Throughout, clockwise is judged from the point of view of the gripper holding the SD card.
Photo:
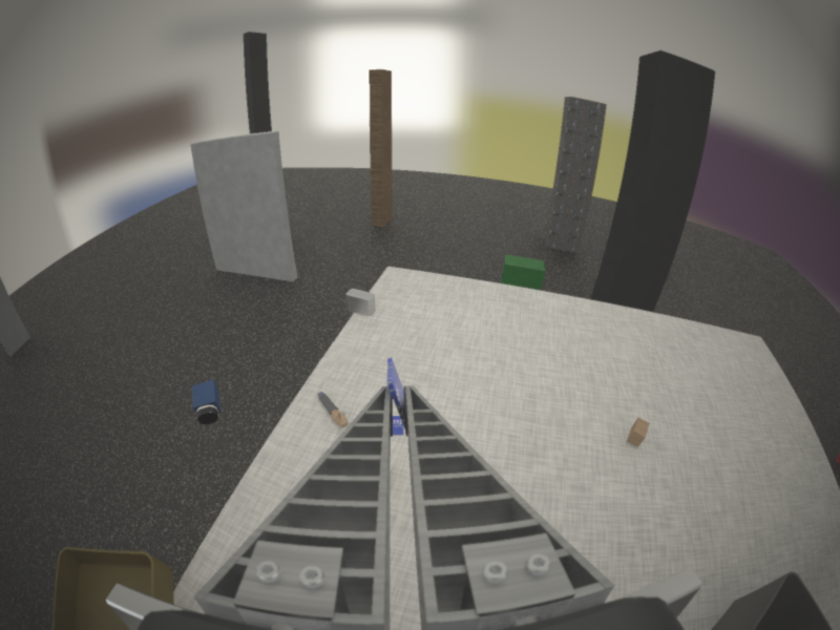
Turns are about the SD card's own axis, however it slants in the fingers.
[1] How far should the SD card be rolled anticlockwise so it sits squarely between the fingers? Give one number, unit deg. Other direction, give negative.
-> -17.6
